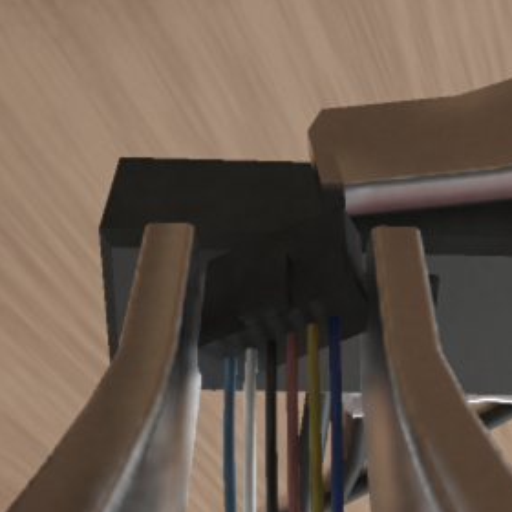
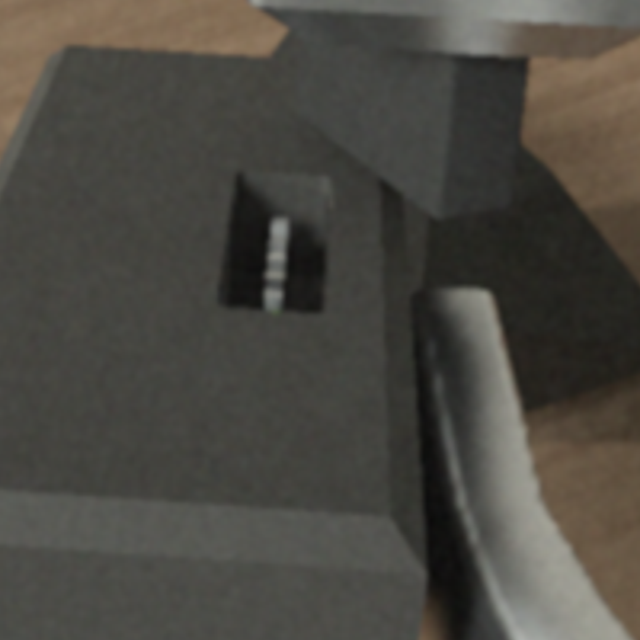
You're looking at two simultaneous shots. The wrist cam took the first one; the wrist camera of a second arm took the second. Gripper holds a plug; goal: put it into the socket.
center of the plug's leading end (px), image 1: (283, 248)
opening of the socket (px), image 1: (363, 292)
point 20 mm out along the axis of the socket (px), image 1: (377, 430)
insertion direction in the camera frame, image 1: [-0.02, -0.52, 0.85]
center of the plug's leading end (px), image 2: (398, 160)
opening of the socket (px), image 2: (277, 236)
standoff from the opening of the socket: 0.1 cm
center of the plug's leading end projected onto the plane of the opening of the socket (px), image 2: (396, 175)
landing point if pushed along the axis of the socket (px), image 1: (283, 243)
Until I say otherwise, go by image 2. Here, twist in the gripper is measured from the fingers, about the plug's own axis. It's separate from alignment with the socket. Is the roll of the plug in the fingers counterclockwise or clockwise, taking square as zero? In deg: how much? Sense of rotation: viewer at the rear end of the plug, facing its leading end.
counterclockwise, 28°
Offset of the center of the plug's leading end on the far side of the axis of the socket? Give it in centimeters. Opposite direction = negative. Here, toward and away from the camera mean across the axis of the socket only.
0.9
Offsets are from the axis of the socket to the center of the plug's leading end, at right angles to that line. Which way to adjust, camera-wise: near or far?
Near.
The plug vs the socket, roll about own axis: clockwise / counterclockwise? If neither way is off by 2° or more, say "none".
counterclockwise
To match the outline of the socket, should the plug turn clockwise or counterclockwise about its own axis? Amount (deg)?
clockwise, 28°
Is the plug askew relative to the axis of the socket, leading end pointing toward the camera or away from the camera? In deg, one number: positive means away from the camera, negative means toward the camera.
0
